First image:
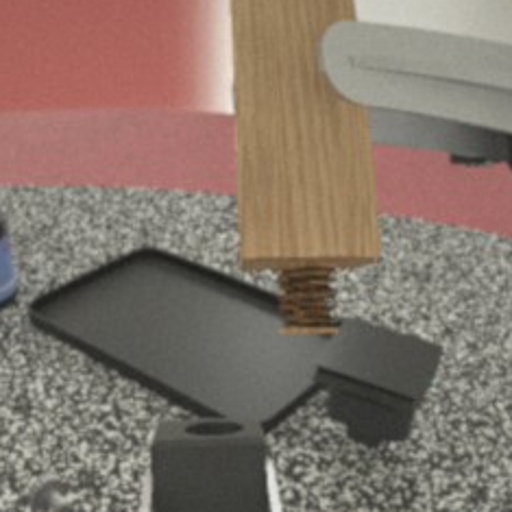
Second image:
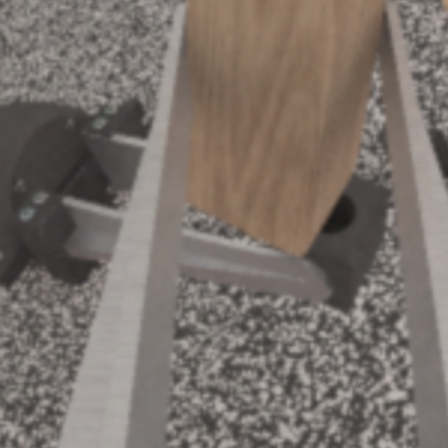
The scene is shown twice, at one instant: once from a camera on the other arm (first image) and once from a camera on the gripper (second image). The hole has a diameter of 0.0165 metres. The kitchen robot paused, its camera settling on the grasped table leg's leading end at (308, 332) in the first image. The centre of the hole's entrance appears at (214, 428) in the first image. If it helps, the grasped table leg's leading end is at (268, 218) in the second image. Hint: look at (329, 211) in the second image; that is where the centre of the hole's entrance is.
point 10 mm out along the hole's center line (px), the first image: (212, 392)
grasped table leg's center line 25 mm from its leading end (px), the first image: (304, 236)
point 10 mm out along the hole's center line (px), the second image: (329, 192)
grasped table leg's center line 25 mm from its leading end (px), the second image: (274, 164)
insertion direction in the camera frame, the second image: [0.03, 0.74, 0.67]
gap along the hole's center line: 2.6 cm
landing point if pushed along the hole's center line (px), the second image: (271, 267)
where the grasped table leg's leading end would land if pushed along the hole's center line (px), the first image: (308, 431)
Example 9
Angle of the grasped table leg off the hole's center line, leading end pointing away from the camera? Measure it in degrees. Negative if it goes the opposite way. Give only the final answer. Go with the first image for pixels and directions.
-6
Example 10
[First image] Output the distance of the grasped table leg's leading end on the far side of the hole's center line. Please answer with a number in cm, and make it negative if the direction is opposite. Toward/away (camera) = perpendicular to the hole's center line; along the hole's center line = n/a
-0.5
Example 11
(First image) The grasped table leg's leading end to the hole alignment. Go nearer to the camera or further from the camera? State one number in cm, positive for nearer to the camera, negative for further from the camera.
-0.5
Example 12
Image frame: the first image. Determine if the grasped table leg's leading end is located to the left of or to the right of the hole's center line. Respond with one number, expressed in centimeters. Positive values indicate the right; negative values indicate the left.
2.5
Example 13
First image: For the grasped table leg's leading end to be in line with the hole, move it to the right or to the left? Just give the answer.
left
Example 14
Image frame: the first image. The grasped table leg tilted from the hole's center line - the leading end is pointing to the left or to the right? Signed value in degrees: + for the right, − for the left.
1
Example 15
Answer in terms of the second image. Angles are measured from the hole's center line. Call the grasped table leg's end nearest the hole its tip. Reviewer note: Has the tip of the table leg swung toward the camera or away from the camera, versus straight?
The tip has swung 2° away from the camera.
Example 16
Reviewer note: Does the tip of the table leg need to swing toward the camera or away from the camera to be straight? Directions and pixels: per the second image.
The tip needs to swing 2° toward the camera.
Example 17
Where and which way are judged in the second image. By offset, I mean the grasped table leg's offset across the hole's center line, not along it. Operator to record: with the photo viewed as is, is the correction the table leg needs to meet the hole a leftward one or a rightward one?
Rightward
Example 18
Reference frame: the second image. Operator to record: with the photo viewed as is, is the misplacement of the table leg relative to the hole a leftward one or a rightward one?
Leftward
